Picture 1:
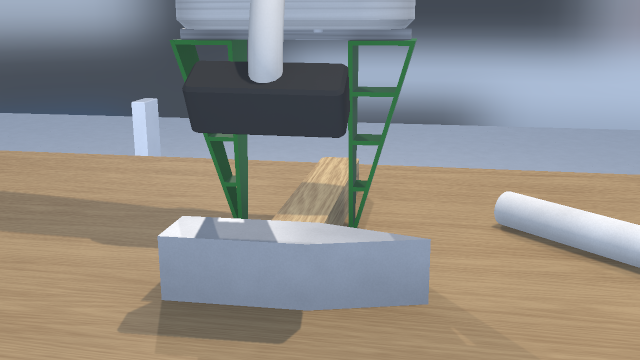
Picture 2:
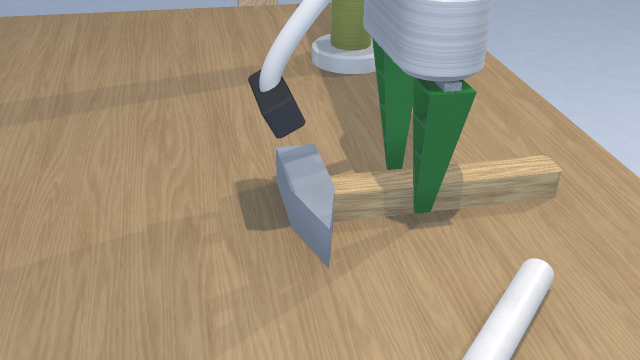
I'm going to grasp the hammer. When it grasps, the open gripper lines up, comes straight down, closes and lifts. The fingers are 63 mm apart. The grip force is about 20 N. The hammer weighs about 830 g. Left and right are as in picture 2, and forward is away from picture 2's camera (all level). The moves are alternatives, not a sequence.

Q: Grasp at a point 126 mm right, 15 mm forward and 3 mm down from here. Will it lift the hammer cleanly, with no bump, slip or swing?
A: No.

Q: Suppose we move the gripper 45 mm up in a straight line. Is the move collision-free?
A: Yes.

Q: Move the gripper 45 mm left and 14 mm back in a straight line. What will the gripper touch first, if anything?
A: Nothing

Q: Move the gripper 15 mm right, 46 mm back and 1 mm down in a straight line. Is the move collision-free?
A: No

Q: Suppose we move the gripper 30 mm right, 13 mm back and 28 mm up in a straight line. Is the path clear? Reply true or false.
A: true
